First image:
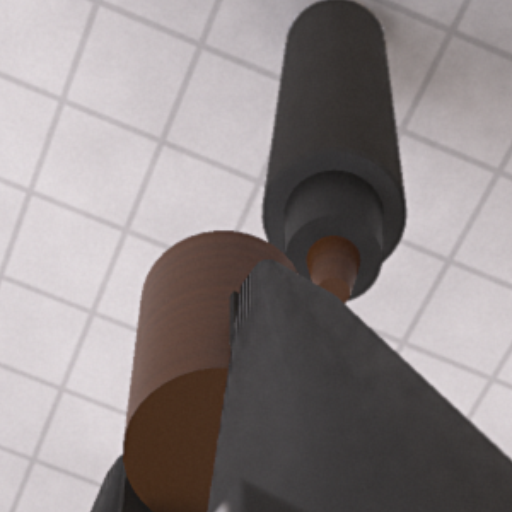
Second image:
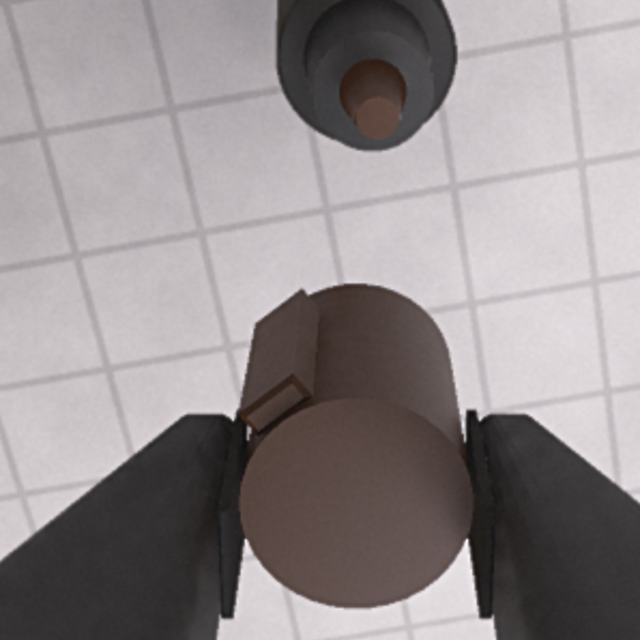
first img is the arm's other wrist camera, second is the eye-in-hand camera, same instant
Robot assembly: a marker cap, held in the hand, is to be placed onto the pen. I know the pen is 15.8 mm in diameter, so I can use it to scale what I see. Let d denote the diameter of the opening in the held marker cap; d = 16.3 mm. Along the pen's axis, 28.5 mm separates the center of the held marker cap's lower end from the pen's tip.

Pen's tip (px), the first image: [333, 293]
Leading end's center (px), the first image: [223, 304]
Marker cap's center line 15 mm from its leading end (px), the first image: [223, 372]
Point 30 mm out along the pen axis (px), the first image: [332, 407]
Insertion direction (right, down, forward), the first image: [0.09, -0.47, 0.88]
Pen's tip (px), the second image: [377, 118]
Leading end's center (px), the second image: [356, 373]
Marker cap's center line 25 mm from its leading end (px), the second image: [356, 481]
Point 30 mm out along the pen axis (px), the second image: [394, 209]
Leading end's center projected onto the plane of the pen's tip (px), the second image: [346, 267]
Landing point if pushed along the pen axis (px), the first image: [240, 208]
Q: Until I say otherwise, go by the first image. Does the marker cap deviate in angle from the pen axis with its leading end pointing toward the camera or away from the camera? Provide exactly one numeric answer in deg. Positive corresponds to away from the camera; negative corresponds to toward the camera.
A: 0
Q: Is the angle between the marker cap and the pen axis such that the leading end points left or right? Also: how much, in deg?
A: Left, 5 deg
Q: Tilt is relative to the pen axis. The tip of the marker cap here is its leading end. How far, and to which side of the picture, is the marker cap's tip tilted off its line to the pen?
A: 5° to the left
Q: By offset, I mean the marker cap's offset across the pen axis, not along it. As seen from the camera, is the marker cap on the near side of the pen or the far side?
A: near
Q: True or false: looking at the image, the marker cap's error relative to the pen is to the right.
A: False
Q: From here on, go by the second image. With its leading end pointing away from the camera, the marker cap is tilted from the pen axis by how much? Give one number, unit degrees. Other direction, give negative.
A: 5
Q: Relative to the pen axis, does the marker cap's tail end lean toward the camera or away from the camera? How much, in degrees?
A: Toward, 5 deg
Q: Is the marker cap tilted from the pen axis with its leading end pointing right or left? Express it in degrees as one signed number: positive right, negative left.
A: 2
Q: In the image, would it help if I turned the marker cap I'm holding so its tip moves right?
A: No
